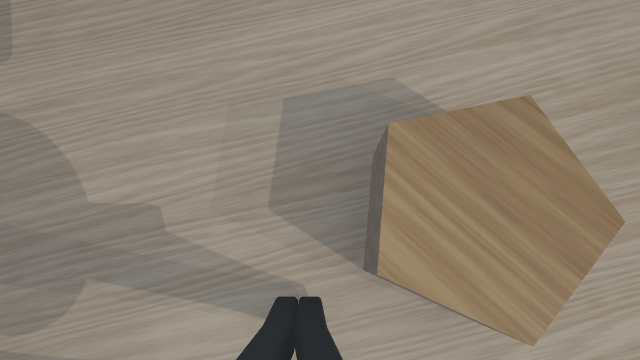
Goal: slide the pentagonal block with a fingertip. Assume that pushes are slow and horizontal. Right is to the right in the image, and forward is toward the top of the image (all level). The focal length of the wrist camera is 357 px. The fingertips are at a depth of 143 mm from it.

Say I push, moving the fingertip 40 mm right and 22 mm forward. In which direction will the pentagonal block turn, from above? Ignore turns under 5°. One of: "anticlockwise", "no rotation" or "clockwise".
no rotation

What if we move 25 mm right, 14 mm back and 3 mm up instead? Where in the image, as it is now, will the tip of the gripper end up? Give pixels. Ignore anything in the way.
[362, 351]

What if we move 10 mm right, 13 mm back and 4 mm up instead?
[323, 349]

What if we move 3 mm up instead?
[298, 312]
